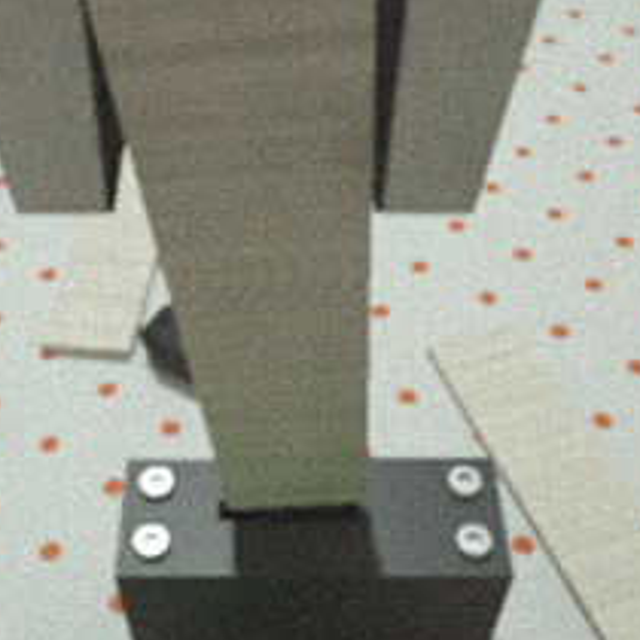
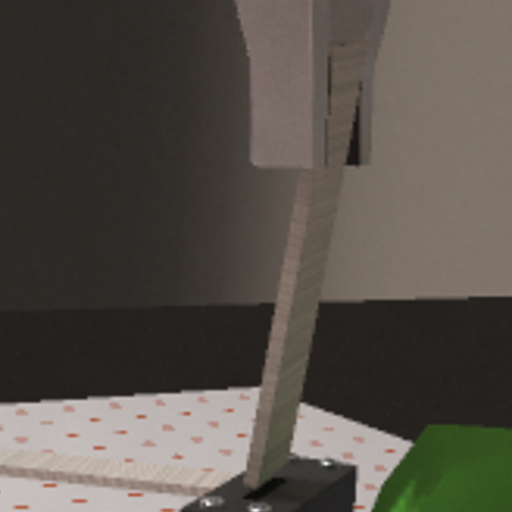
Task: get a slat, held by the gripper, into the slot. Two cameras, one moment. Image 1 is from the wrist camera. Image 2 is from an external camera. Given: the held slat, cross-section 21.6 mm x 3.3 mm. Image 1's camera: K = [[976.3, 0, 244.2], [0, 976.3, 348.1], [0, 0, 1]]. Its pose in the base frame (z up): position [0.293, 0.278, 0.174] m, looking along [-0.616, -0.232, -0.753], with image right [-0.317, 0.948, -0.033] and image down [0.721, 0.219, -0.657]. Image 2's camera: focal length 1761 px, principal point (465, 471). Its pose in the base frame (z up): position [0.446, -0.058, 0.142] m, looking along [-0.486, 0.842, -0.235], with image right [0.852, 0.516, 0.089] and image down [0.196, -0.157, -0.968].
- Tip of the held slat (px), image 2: (266, 474)
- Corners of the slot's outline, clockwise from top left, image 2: (240, 498), (274, 476), (290, 479), (257, 500)
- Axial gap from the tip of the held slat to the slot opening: 3.0 mm
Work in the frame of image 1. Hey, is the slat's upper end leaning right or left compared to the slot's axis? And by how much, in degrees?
3° left
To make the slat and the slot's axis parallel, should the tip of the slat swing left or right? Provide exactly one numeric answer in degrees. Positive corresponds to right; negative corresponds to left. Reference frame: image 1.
-3
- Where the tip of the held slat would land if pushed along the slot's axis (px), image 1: (297, 506)
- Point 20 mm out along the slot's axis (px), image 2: (271, 402)
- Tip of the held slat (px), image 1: (297, 496)
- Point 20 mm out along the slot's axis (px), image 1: (289, 435)
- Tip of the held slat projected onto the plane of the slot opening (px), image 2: (265, 486)
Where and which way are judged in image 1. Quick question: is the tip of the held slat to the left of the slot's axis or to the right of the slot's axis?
Right
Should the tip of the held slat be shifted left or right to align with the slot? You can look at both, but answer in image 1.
Left
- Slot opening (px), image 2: (266, 488)
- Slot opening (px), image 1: (288, 510)
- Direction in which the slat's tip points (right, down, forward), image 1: [0.10, 0.54, 0.83]
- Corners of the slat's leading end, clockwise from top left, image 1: (228, 490), (365, 483), (367, 502), (228, 509)
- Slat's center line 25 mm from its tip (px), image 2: (285, 370)
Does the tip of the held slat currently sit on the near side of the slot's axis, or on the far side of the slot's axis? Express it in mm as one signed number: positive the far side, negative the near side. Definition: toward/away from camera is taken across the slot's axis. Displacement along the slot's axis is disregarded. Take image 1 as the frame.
0.7
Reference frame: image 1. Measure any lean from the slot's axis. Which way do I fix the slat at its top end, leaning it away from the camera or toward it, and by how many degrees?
Away from the camera, 8°
